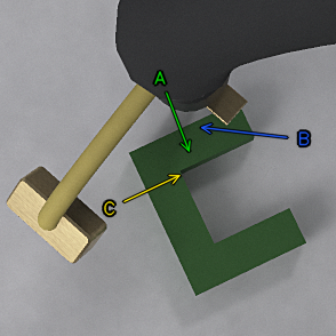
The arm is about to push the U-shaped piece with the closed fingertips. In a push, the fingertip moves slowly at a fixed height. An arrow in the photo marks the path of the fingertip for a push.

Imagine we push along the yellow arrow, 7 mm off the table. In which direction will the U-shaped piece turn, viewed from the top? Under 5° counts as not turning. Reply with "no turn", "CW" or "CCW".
CW
